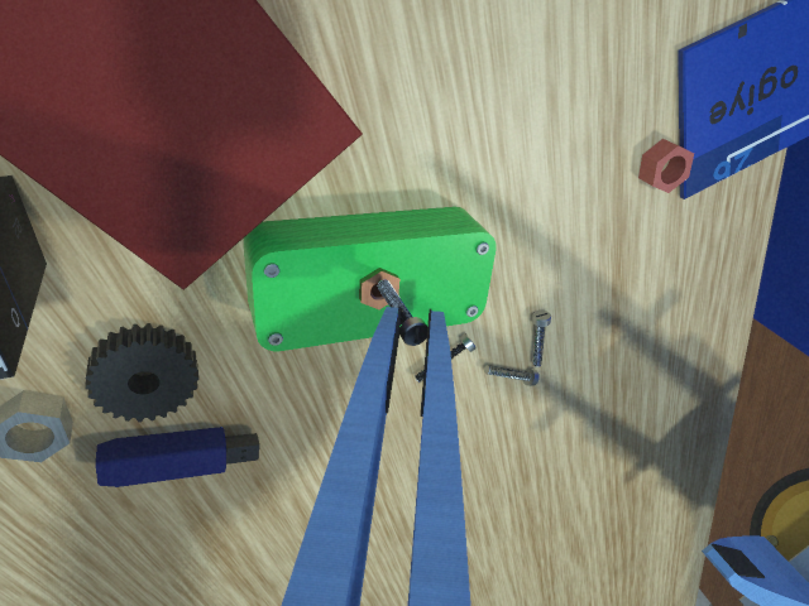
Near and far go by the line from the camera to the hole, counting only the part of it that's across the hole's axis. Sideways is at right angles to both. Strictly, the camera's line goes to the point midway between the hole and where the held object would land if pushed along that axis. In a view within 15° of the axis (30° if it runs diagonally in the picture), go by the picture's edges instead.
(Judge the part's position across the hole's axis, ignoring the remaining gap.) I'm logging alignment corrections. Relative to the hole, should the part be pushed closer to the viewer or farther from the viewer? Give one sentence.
It should be pushed farther from the viewer.
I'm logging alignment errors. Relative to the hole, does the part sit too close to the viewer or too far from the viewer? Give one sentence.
It sits too close to the viewer.
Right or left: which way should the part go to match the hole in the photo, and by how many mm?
Left, 2 mm
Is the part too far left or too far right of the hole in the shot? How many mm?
Right, 2 mm
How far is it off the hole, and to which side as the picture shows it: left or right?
2 mm to the right
